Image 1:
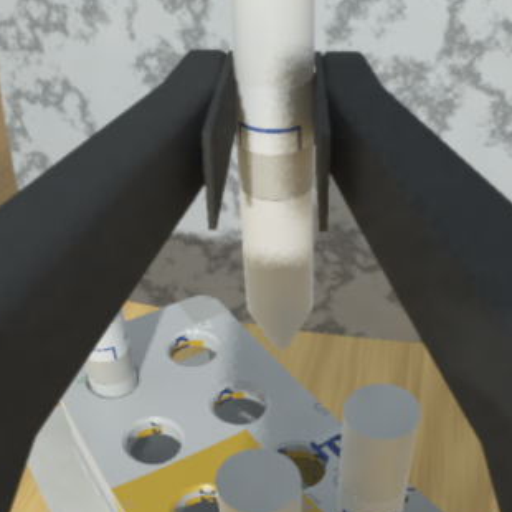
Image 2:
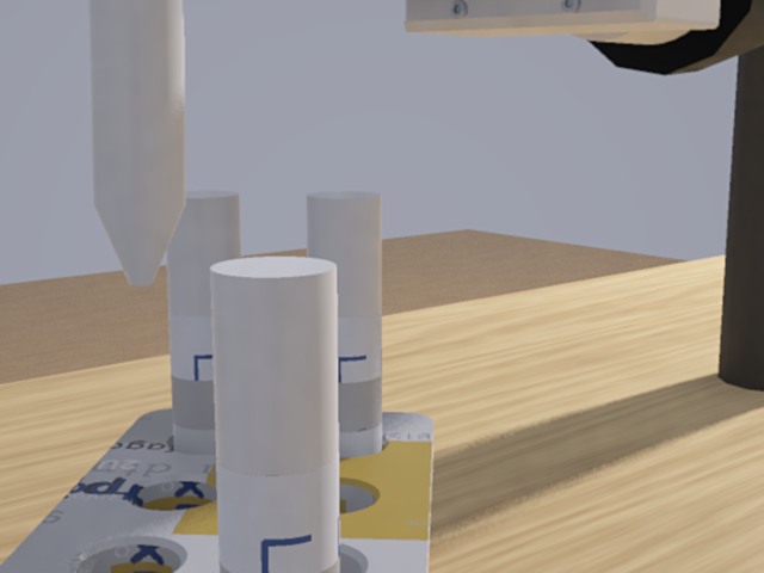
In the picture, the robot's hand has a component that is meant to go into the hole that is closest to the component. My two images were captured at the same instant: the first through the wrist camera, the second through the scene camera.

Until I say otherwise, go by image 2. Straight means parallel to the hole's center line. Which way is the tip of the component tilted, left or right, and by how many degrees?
Left, 1.5 degrees

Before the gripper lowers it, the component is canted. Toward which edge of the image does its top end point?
Right

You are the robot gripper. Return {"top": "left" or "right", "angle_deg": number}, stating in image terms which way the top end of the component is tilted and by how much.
{"top": "right", "angle_deg": 1.5}

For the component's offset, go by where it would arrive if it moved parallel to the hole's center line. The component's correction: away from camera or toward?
Away from the camera.

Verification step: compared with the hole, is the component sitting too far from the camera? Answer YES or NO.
NO

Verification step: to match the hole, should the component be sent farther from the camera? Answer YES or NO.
YES

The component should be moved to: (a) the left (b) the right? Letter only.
b
